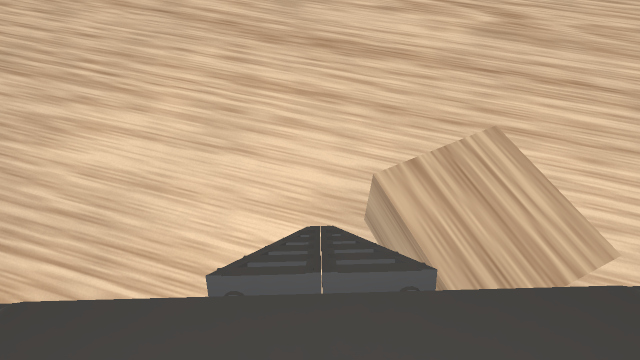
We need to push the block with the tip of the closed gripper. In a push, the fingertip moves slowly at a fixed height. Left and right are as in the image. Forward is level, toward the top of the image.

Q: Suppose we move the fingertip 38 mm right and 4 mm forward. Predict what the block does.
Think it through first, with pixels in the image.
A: The push goes from (320, 236) to (432, 224).
In the image, it goes mostly right.
The center of mass is at (469, 234). Projected to the push's height, it's at (482, 218).
The push's line passes through the center of mass.
Pushing right, through the center of mass, slides it with almost no turn.
Answer: It slides along with almost no turn.

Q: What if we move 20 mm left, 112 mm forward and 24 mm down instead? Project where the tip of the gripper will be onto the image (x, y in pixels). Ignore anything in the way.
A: (284, 70)

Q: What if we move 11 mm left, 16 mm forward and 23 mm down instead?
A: (293, 223)
